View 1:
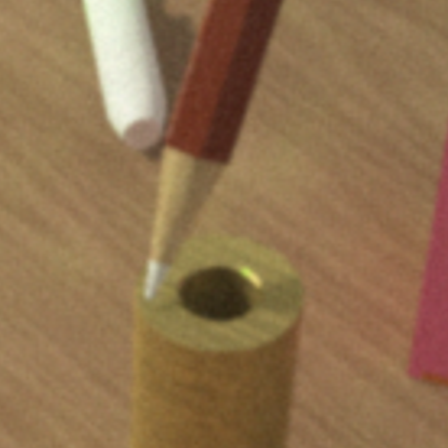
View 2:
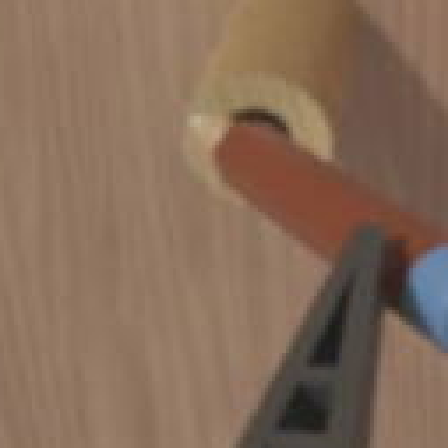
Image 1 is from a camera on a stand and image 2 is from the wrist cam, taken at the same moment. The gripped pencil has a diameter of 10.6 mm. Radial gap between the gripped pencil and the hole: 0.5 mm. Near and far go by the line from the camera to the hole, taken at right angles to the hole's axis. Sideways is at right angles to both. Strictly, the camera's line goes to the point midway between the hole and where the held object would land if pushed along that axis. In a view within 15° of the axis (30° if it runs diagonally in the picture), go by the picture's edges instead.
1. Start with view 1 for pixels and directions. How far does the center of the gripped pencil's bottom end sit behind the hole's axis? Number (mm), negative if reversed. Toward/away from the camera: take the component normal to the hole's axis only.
-3.1
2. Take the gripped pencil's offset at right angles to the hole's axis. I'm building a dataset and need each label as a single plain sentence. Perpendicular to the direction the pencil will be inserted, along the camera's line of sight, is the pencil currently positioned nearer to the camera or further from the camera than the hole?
It is positioned nearer to the camera.
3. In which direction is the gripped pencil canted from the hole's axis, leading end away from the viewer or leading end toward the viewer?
Toward
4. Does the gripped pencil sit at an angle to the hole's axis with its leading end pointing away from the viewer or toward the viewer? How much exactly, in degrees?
31° toward
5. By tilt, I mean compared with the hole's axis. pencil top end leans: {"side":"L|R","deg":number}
{"side":"R","deg":15}
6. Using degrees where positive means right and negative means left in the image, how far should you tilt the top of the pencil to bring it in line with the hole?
-15°
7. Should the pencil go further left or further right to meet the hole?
right
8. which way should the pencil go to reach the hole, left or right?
right
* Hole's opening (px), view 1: (219, 292)
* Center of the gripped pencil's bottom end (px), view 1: (149, 297)
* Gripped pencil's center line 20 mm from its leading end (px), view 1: (193, 163)
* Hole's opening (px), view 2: (256, 141)
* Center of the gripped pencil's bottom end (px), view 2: (195, 119)
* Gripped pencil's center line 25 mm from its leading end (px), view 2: (253, 159)
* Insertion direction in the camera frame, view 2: [0.00, -0.54, 0.84]
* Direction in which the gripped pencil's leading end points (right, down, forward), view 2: [-0.53, -0.31, 0.79]
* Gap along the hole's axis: 1.3 mm
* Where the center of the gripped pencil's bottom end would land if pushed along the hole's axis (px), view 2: (197, 115)
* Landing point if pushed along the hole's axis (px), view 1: (149, 304)
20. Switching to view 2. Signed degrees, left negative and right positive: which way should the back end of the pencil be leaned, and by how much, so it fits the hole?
-24°
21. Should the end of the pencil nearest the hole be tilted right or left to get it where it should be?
right
